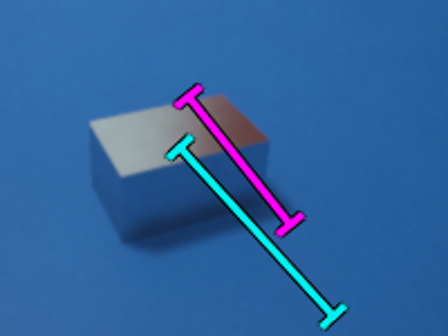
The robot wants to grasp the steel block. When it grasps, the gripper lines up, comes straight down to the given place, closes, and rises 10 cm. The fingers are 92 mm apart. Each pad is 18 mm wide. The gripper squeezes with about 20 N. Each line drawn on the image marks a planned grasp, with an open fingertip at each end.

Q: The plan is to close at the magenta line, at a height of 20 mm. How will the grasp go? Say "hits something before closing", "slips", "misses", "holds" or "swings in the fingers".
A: holds
